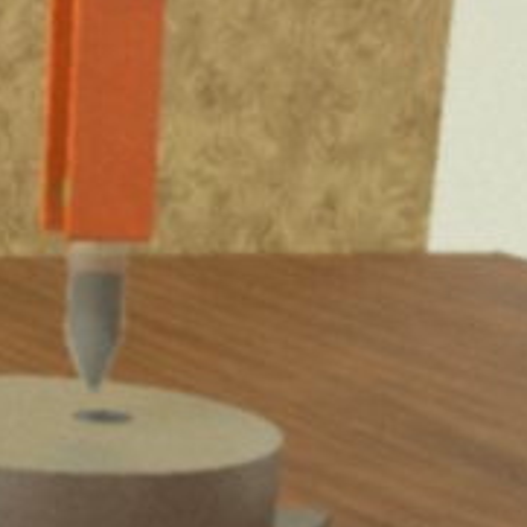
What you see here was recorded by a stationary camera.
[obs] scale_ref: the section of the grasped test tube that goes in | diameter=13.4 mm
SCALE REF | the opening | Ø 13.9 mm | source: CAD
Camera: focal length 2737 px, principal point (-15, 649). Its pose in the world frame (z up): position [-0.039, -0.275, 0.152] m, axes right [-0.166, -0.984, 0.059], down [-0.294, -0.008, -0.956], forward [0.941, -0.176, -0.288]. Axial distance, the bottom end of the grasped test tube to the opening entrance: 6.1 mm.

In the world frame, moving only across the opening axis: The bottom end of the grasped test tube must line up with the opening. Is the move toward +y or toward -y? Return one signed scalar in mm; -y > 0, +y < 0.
3.0
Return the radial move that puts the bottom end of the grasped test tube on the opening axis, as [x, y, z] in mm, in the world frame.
[-0.3, -3.0, 0.0]
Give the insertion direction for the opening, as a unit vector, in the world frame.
[0.00, 0.00, -1.00]
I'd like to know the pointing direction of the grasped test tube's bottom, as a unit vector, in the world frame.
[-0.04, -0.02, -1.00]
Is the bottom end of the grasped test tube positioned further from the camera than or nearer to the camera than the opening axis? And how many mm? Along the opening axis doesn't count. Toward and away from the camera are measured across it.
Can't tell exactly from this view: somewhere between 12.0 mm nearer and 2.0 mm further. A closer look or another angle would help.
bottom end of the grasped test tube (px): (92, 390)
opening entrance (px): (103, 416)
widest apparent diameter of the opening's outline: 60 px
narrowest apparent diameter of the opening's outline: 12 px
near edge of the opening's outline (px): (102, 423)
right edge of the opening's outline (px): (133, 418)
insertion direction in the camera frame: [-0.06, 0.96, 0.29]
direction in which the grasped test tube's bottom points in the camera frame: [-0.04, 0.97, 0.25]
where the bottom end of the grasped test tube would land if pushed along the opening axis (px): (90, 416)
